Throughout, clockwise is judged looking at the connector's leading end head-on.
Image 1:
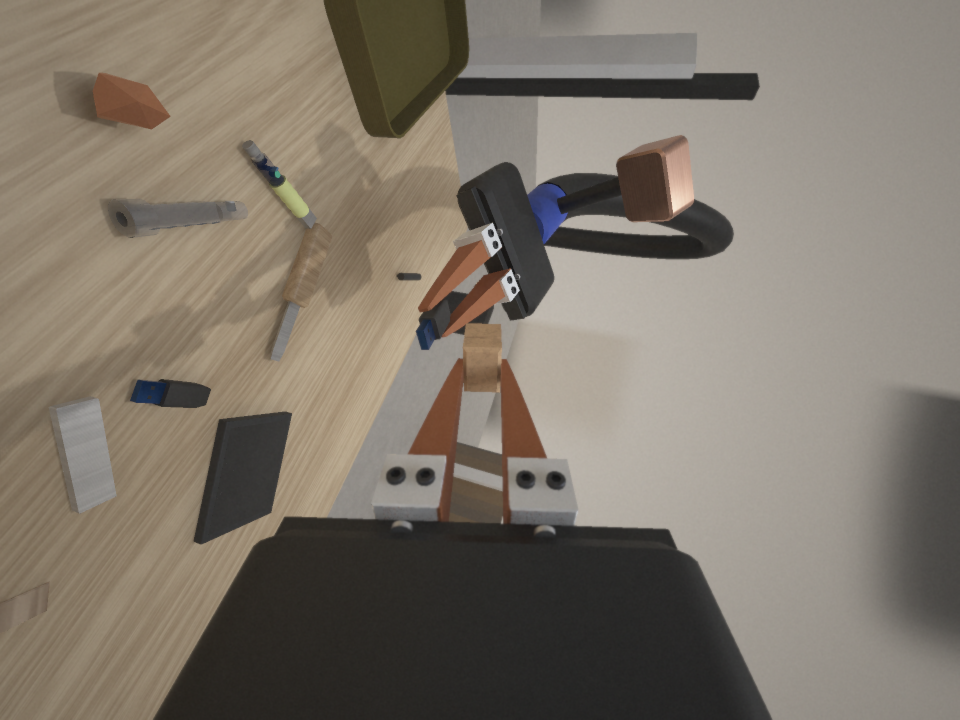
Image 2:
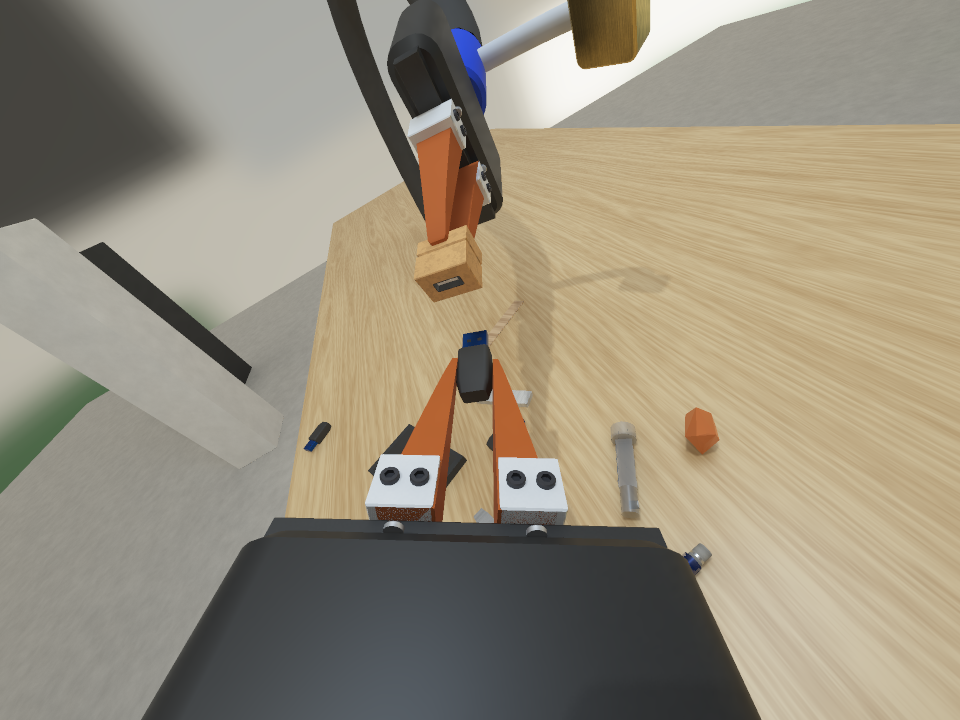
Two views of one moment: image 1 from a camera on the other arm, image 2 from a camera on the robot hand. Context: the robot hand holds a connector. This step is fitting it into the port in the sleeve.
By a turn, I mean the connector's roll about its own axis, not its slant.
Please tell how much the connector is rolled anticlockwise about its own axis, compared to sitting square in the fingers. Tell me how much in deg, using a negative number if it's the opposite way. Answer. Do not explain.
-15.0
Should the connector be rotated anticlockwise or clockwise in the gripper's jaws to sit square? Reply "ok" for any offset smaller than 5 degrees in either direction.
Anticlockwise
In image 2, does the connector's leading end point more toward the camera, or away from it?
Away
